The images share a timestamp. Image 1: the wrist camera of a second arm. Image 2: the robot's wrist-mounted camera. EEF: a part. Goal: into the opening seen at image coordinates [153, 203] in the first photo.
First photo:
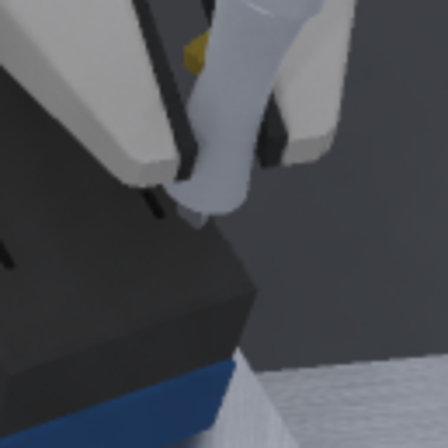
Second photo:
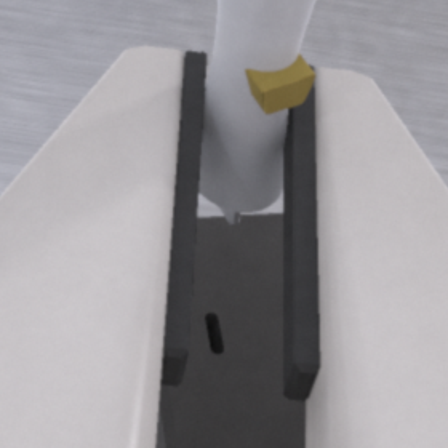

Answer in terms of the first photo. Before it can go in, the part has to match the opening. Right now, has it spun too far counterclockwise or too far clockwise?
counterclockwise
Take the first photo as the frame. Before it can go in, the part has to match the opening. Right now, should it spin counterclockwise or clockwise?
clockwise
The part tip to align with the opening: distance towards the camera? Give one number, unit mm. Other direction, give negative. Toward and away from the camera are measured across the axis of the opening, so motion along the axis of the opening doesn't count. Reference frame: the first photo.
-7.2
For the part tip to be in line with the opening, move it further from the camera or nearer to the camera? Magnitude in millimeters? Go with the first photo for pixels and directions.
further, 7.2 mm
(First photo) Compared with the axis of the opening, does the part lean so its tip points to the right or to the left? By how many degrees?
left, 1°
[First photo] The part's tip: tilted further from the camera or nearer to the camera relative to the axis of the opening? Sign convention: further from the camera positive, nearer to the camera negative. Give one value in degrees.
-1
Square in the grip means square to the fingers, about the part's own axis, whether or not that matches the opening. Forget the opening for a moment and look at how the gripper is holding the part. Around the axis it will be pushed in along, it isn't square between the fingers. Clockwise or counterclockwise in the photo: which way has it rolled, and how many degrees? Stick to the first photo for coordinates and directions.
counterclockwise, 30 degrees
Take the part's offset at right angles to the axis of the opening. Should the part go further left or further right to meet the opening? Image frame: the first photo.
left
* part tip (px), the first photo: (188, 219)
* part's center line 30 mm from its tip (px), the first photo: (256, 20)
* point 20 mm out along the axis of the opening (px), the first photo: (189, 80)
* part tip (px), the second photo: (226, 213)
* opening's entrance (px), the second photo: (214, 333)
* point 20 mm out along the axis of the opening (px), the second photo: (242, 203)
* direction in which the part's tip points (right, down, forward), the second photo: [-0.07, 0.68, 0.73]
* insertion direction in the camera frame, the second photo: [-0.08, 0.69, 0.72]
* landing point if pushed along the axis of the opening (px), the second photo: (216, 260)
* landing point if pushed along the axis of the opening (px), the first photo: (174, 263)
